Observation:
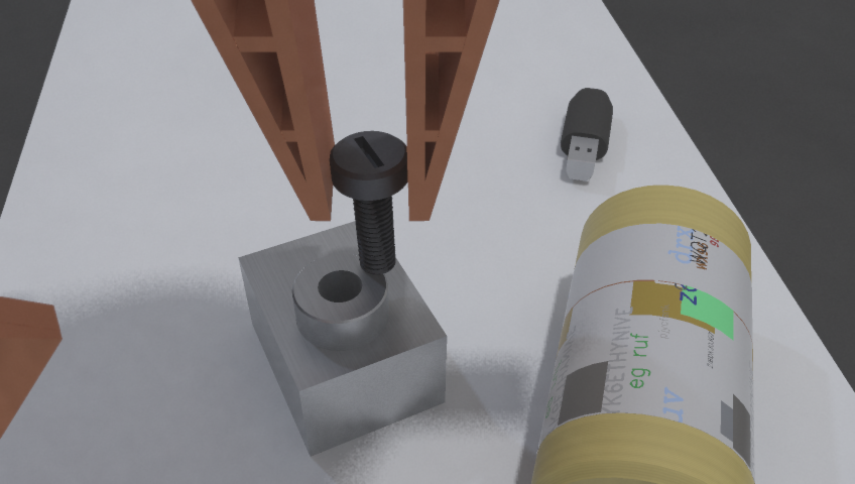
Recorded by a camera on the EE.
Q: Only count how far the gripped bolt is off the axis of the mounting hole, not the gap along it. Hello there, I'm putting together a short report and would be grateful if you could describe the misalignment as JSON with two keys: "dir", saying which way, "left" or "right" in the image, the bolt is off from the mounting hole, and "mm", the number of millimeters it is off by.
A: {"dir": "right", "mm": 8.3}
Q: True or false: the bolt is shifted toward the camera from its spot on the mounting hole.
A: False
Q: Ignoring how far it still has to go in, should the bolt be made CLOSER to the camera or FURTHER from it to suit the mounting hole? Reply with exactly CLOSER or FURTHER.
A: CLOSER
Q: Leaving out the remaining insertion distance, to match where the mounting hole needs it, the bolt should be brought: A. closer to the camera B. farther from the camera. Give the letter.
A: A
